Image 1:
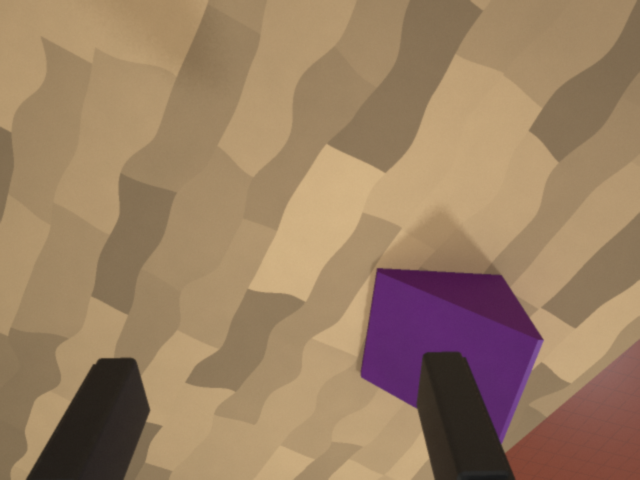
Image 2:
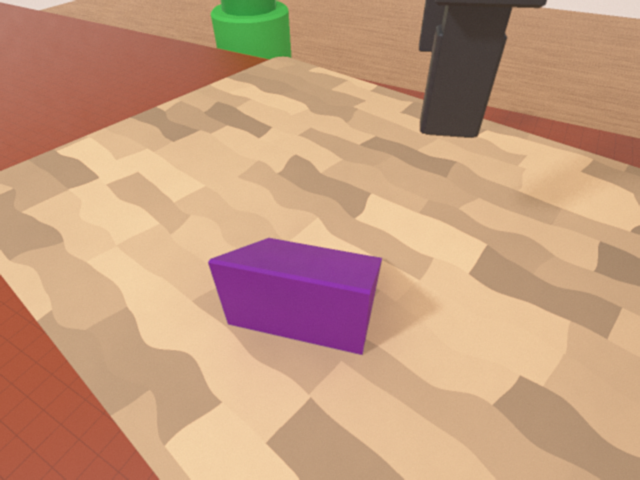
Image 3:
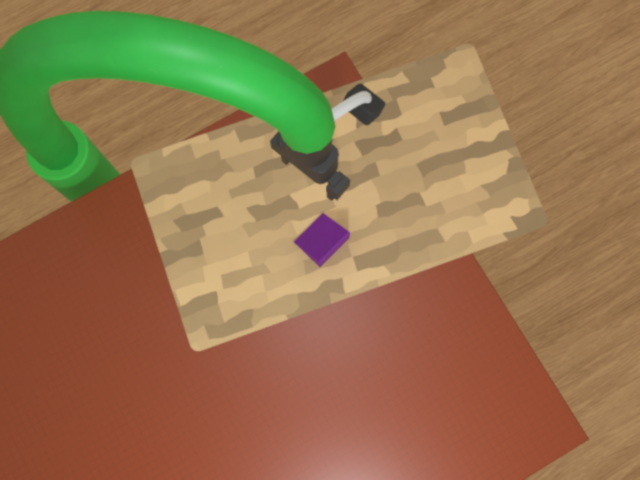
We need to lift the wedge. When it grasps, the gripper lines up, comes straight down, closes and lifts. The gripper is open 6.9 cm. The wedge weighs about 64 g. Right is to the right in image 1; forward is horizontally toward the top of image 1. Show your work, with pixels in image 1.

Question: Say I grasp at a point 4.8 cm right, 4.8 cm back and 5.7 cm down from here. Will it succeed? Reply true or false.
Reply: Open fingertips: (328, 362) and (495, 359)
Their height above the table: 2.0 cm
Way in: a finger hits the wedge at (527, 379).
Answer: false
